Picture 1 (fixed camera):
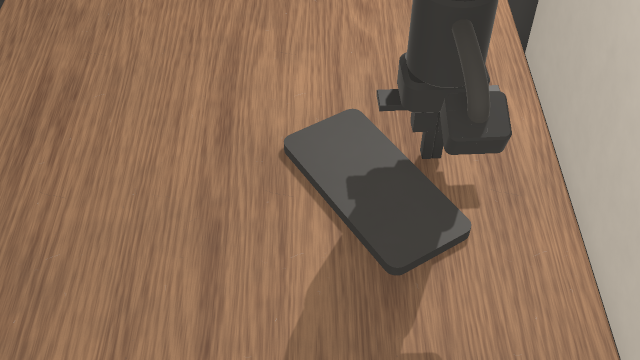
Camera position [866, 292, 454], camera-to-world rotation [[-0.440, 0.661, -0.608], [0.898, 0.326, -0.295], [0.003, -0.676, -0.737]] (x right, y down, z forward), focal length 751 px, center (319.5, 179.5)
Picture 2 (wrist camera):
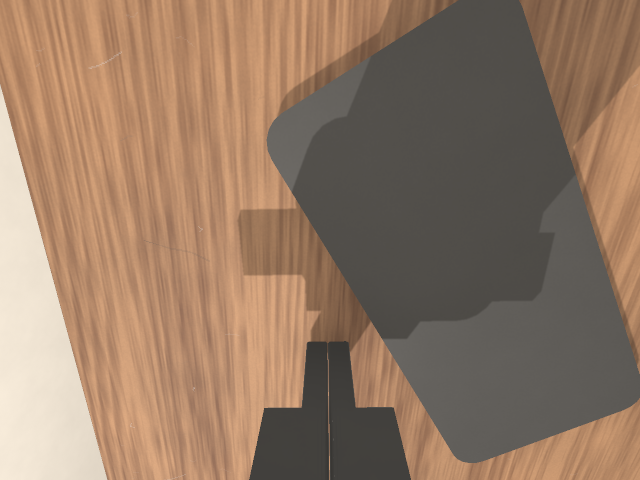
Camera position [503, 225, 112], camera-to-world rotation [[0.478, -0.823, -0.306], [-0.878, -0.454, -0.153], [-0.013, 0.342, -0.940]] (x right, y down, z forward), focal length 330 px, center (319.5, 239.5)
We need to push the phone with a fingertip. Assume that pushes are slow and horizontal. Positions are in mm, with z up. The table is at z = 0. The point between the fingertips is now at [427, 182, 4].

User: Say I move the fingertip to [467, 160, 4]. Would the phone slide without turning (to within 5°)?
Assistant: Yes

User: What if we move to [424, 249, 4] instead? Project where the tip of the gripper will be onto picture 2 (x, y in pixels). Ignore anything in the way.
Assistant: [165, 286]

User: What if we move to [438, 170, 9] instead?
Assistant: [370, 354]

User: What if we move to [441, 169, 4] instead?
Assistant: [372, 340]

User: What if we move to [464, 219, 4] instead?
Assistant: [286, 233]
